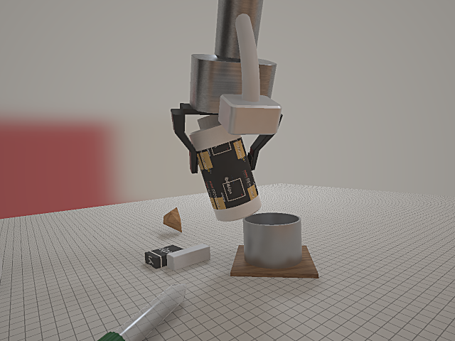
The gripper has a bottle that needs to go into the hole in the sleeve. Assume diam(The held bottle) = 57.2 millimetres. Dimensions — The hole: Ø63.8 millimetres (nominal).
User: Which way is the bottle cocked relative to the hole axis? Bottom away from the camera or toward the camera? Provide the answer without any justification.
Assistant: Away

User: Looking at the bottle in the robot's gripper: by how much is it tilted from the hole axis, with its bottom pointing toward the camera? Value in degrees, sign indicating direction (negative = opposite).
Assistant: -7

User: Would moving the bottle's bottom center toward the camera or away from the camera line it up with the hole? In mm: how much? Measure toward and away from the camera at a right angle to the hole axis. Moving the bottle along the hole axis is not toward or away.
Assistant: Hard to tell from this view: somewhere between 12 mm toward and 9 mm away. I'd look again from closer, or from another side.

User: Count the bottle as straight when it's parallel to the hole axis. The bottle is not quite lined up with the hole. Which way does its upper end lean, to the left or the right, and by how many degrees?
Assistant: To the left, 15°
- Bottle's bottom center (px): (239, 212)
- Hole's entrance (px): (271, 218)
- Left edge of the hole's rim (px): (244, 218)
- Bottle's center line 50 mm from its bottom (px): (227, 173)
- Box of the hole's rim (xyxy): [244, 212, 299, 224]
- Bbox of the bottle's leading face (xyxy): [218, 203, 260, 221]
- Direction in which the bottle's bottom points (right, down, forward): [0.30, 0.94, 0.14]
